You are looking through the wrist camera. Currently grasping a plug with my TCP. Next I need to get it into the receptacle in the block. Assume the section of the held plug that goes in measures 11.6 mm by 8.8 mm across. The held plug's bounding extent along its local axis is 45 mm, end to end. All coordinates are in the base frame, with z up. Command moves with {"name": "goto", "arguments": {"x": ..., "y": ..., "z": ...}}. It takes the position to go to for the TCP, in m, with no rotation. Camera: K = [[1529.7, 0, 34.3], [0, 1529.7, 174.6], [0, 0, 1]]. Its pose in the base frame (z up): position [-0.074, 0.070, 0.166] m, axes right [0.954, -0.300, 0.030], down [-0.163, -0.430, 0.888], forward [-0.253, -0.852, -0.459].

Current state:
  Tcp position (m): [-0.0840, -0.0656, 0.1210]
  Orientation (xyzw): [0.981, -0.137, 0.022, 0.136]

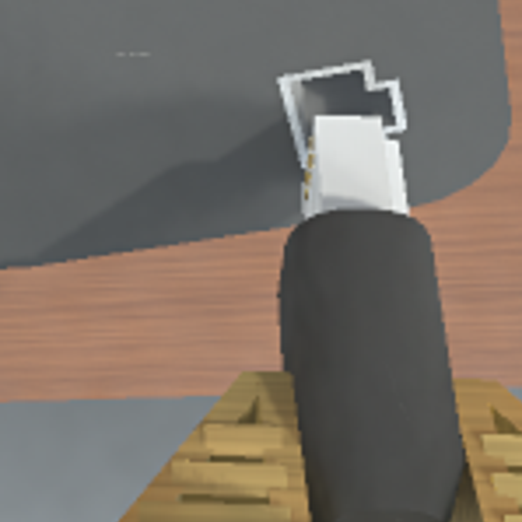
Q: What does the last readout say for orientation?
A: [0.981, -0.137, 0.022, 0.136]
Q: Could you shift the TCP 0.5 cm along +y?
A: {"name": "goto", "arguments": {"x": -0.0840, "y": -0.0606, "z": 0.1210}}
